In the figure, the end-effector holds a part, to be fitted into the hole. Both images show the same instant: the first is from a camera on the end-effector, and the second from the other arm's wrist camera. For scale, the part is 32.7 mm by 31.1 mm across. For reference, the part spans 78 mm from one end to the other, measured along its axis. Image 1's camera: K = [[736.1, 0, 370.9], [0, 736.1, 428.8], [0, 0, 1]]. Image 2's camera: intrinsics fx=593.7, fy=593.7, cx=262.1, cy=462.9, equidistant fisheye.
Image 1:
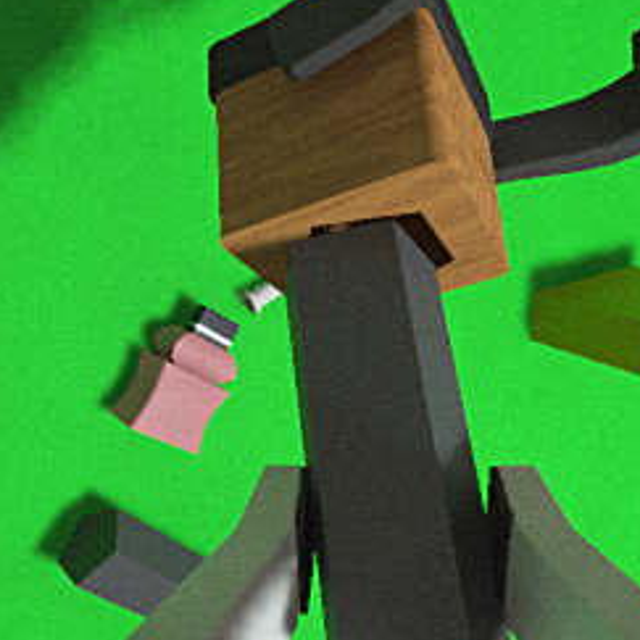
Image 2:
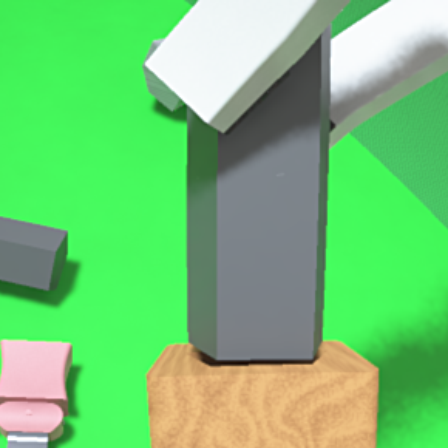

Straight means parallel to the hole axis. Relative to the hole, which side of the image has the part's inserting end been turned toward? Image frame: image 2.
Left
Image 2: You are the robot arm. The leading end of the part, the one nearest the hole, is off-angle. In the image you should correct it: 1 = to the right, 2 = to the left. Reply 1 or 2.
1
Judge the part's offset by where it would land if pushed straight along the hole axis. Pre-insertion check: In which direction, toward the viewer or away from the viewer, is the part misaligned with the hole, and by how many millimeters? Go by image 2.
Away from the viewer, 4.4 mm
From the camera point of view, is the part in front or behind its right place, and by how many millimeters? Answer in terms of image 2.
Behind, 4.4 mm
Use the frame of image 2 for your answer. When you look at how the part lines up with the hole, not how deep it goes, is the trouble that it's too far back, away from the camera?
Yes
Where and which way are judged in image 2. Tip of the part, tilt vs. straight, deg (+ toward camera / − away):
-4°
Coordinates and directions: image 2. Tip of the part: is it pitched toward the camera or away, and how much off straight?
Away, 4°
